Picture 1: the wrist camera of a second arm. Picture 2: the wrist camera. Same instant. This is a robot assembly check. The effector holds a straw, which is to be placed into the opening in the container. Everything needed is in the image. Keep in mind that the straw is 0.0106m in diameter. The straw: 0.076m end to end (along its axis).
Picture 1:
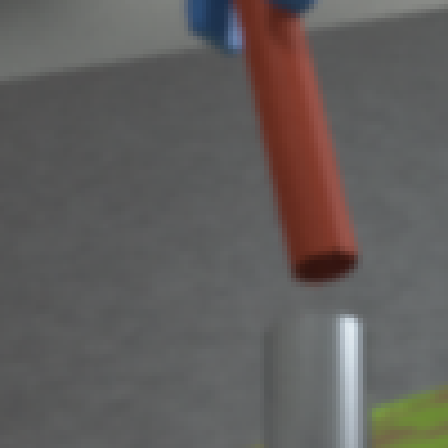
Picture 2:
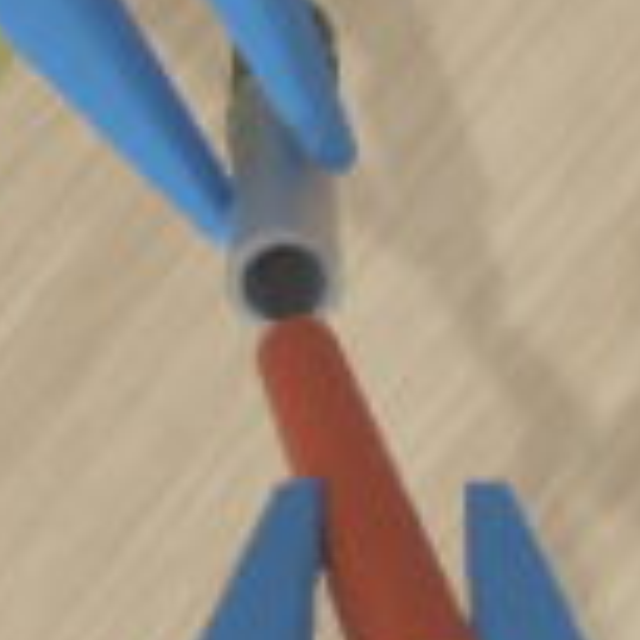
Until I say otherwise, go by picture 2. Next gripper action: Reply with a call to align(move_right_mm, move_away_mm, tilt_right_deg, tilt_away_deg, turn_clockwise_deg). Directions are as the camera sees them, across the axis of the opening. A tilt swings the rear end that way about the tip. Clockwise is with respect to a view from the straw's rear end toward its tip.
align(-1.7, -3.5, -8, 7, 0)
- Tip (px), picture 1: (325, 267)
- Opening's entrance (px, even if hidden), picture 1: (316, 333)
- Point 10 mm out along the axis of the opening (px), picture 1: (316, 271)
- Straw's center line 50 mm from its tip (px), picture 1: (267, 12)
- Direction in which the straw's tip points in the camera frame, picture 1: [0.19, 0.87, -0.46]
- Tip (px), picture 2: (298, 356)
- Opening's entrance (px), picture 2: (284, 283)
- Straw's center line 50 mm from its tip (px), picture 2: (373, 550)
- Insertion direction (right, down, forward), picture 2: [-0.07, -0.37, 0.93]
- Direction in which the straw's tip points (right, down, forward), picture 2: [-0.21, -0.25, 0.95]
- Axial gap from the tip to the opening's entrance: 12.6 mm
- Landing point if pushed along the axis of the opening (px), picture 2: (297, 307)
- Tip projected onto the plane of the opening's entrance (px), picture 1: (326, 343)
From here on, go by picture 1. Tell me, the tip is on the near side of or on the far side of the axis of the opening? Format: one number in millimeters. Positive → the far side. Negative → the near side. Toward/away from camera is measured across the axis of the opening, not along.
3.6
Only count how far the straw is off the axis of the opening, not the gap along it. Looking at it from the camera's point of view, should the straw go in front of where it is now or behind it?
front
